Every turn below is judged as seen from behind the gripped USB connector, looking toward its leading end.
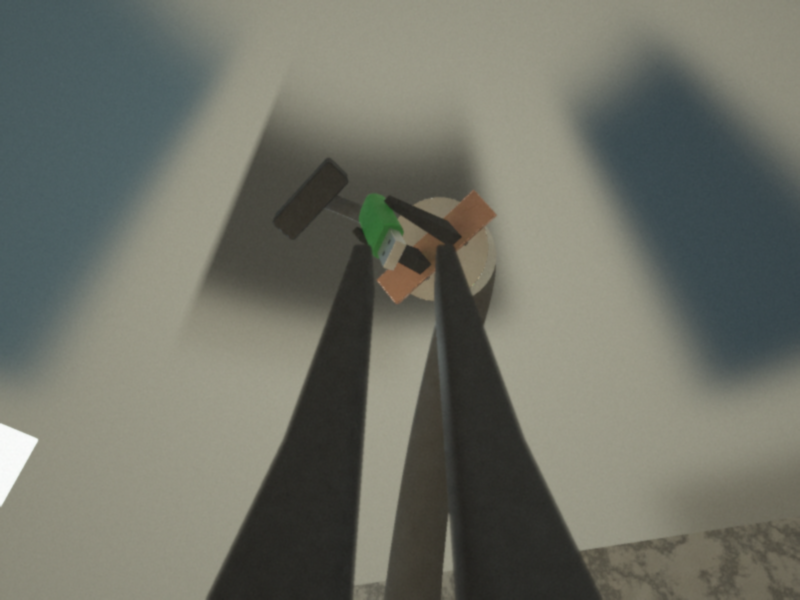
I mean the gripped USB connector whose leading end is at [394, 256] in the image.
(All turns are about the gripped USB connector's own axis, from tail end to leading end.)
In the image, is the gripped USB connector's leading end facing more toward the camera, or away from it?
Toward

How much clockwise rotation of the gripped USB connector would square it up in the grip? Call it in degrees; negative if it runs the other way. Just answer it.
-22
